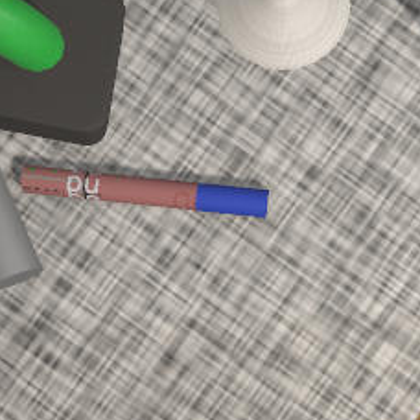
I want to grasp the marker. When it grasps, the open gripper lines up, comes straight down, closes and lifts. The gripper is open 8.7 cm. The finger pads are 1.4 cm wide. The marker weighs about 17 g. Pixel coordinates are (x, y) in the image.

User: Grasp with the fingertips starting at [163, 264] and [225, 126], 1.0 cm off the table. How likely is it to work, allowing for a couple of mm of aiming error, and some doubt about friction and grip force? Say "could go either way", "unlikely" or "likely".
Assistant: could go either way
